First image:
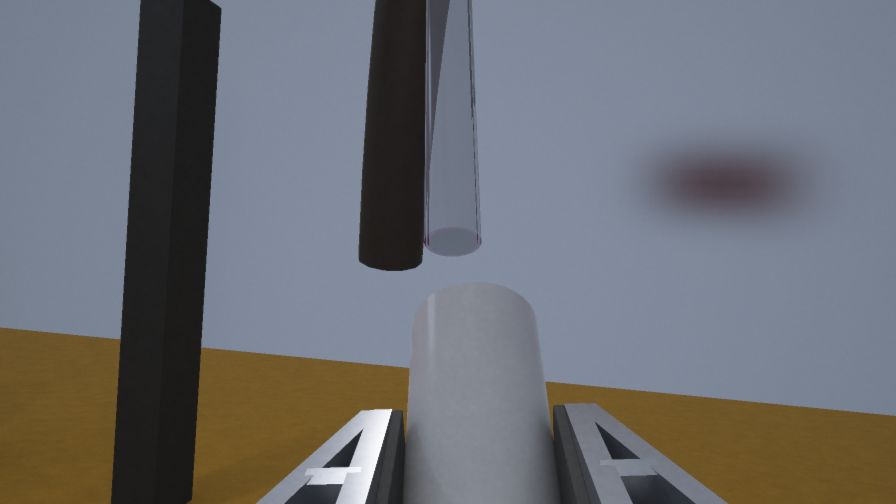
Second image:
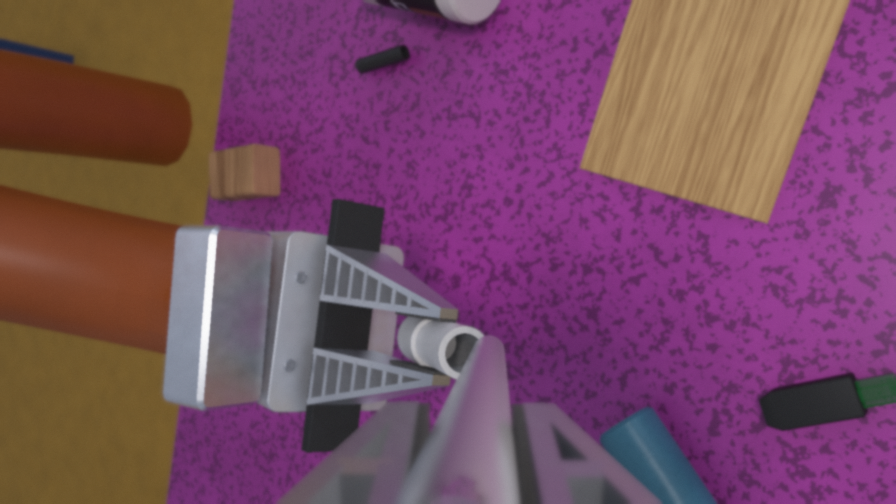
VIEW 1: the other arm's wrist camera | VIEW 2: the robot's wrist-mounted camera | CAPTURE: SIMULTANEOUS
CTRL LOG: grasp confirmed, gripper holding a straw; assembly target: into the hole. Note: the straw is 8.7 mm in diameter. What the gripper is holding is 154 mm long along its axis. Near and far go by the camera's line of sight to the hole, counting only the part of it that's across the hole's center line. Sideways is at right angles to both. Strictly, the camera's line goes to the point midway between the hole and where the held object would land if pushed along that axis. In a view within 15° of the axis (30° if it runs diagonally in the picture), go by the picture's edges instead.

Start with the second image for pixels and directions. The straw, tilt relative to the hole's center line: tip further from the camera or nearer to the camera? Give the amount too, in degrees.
19° further
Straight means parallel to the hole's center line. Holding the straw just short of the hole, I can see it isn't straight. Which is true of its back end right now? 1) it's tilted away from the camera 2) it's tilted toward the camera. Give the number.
2
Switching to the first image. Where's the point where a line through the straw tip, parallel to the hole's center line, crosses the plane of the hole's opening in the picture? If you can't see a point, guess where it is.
(453, 333)
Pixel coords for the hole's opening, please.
(474, 328)
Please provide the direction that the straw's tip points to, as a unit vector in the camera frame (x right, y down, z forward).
[0.01, 0.86, -0.51]
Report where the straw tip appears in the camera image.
(452, 242)
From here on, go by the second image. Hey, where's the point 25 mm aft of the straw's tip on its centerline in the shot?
(487, 359)
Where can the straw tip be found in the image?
(488, 351)
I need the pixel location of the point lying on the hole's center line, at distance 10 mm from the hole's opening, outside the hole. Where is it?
(474, 357)
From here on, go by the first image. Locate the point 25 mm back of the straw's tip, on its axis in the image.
(450, 115)
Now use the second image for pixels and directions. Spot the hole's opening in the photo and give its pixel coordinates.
(464, 353)
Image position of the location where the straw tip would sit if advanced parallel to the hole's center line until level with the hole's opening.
(468, 344)
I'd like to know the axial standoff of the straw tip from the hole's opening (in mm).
18.9
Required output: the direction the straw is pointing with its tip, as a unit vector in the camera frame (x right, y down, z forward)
[0.07, 0.06, 1.00]
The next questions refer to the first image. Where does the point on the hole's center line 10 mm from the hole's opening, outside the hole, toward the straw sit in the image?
(472, 276)
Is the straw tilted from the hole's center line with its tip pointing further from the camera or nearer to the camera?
further
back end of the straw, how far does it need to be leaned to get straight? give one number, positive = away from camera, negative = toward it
+20°
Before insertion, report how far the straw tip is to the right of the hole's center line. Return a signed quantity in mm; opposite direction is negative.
-2.7
